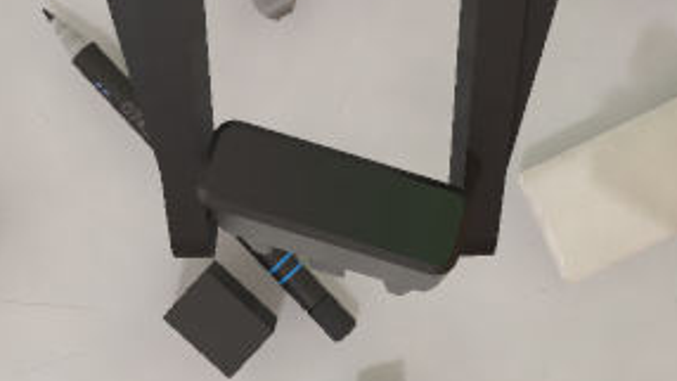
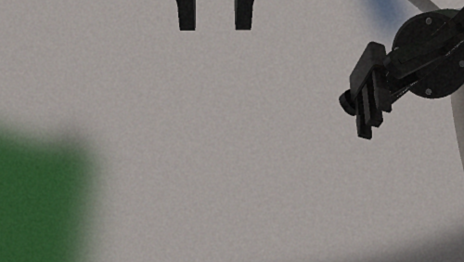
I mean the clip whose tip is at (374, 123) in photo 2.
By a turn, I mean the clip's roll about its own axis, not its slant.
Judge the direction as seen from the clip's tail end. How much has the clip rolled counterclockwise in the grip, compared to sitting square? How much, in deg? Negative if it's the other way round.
-18
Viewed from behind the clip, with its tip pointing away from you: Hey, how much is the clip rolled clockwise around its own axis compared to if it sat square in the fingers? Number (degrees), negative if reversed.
18
